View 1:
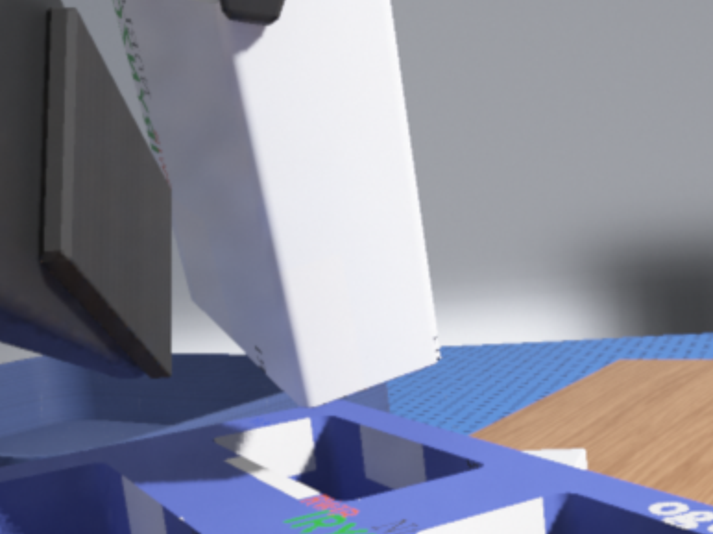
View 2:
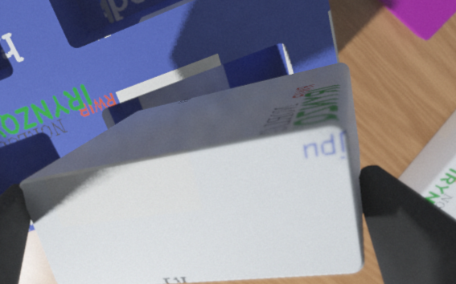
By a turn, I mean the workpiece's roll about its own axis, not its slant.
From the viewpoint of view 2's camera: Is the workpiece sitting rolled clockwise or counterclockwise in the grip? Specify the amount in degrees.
counterclockwise, 12°
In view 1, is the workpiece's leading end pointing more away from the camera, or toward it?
away
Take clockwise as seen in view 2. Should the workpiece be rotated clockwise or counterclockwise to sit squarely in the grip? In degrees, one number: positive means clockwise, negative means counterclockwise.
+12
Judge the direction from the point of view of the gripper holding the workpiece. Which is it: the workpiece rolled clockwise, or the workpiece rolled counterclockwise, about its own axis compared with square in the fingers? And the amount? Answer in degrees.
counterclockwise, 12°
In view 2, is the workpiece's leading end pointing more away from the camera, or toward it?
away
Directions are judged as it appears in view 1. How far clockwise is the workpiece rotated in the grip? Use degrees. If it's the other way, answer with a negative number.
-12
